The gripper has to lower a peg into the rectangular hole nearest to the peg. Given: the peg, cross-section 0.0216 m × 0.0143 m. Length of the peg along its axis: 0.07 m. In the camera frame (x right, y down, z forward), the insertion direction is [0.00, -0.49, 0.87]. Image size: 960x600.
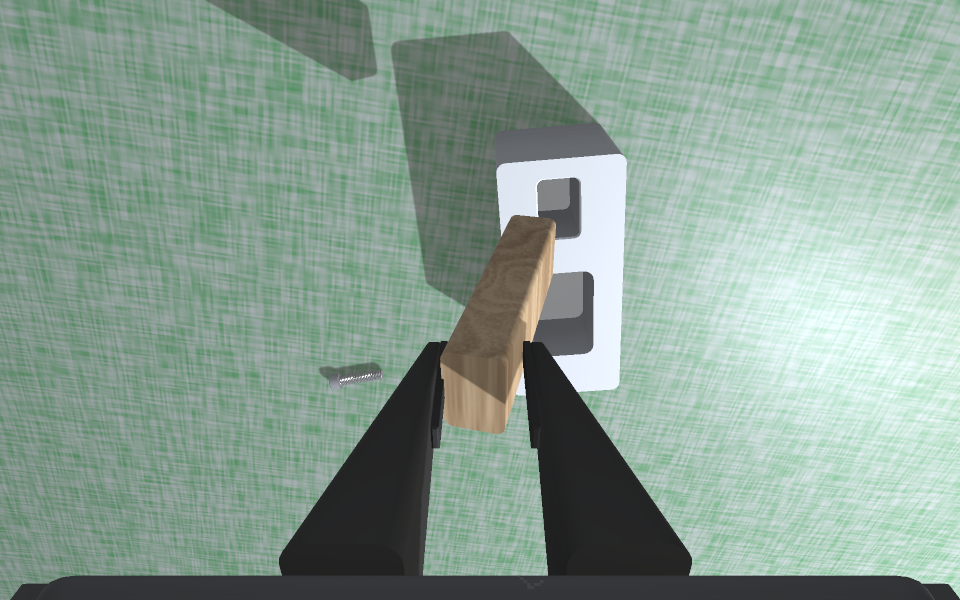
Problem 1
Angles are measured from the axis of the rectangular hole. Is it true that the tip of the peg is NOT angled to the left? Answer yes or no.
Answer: yes

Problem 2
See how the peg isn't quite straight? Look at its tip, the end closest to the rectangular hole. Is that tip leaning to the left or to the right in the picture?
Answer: Right

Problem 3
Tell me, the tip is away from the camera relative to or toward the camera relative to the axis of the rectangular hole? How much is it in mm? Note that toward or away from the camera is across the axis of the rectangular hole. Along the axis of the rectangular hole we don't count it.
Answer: Away, 0.1 mm

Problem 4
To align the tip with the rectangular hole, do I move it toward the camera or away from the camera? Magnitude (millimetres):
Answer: Toward, 0.1 mm

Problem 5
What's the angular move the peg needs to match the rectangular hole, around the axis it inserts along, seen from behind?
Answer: 5 degrees counterclockwise

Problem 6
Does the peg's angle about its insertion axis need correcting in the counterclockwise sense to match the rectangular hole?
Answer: Yes.

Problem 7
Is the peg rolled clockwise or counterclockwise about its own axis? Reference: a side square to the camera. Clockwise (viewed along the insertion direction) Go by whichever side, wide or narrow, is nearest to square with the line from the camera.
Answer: Counterclockwise

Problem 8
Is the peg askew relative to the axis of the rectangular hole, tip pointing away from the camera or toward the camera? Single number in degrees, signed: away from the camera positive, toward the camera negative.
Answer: 0

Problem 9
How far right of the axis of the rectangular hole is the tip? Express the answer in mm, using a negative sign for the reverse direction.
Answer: -11.6

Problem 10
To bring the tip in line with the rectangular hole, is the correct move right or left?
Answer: Right

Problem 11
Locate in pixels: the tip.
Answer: (531, 248)

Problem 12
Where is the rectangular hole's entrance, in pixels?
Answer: (558, 209)

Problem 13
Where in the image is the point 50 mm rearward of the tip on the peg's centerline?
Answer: (494, 341)

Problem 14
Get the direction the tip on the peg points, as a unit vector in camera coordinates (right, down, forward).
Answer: [0.25, -0.54, 0.81]

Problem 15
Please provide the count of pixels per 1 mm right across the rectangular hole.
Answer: 2.9

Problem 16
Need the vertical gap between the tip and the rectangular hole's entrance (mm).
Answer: 26.0 mm

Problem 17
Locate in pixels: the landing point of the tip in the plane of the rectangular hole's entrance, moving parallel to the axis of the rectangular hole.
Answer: (526, 217)
